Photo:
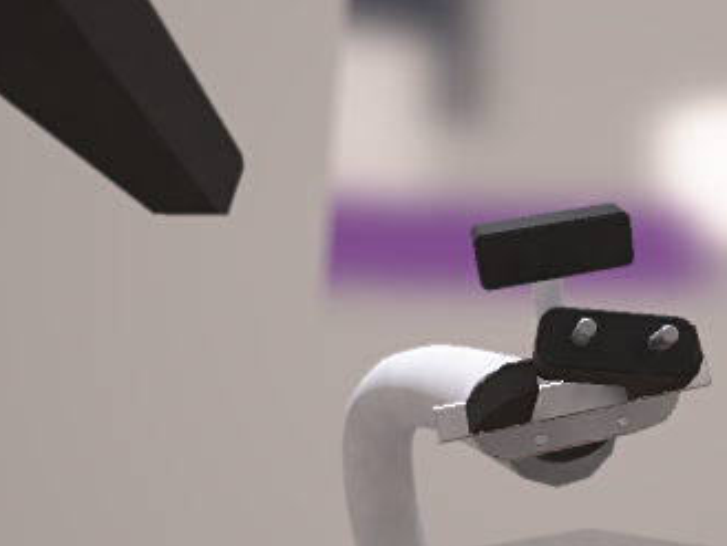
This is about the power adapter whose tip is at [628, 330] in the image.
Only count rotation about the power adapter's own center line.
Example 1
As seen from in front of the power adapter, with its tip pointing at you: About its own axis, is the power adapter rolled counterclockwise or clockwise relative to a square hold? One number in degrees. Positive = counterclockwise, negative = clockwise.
-16

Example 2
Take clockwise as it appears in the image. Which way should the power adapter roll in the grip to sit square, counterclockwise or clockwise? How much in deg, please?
Counterclockwise, 16°

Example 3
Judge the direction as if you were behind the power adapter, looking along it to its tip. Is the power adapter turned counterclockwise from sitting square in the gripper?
Yes
